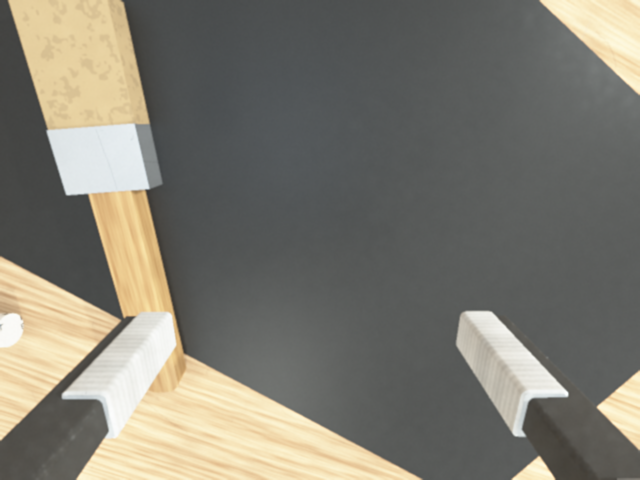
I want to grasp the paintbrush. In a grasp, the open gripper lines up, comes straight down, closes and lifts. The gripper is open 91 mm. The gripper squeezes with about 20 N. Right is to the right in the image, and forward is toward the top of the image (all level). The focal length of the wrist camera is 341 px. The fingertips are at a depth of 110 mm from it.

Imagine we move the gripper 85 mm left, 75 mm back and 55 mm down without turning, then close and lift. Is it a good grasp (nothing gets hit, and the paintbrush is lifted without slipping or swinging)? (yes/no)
no
